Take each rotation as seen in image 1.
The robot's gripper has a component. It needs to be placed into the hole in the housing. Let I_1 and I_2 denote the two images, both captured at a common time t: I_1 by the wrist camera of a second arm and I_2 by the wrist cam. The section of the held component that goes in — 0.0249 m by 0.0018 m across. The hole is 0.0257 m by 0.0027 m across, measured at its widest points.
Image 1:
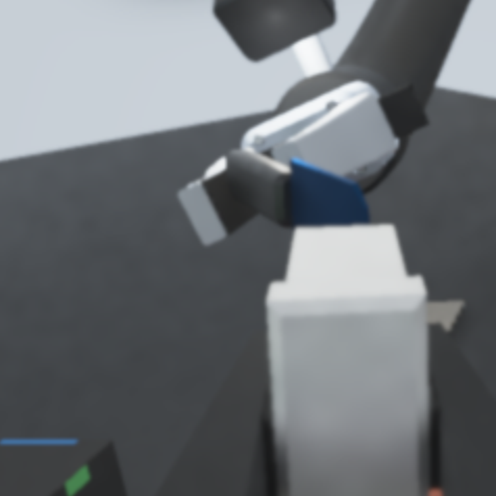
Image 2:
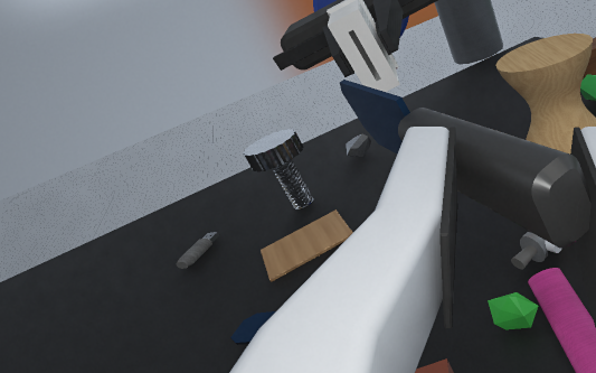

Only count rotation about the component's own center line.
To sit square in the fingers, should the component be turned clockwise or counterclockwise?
counterclockwise

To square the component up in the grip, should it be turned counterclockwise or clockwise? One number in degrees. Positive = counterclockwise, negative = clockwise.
28

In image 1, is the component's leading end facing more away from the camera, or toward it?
toward
